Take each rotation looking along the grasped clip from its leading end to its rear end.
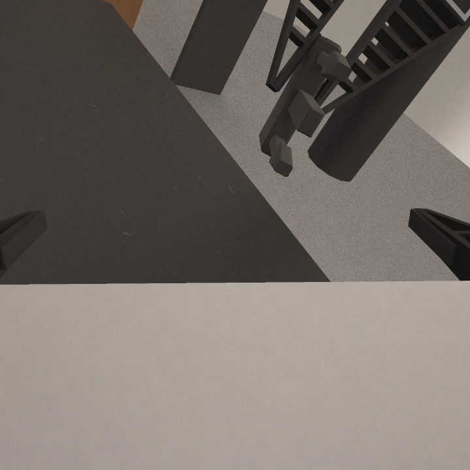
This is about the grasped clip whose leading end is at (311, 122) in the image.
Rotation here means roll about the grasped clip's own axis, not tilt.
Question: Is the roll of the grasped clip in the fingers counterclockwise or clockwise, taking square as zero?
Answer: Counterclockwise
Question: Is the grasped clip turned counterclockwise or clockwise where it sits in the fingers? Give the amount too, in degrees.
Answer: Counterclockwise, 12°
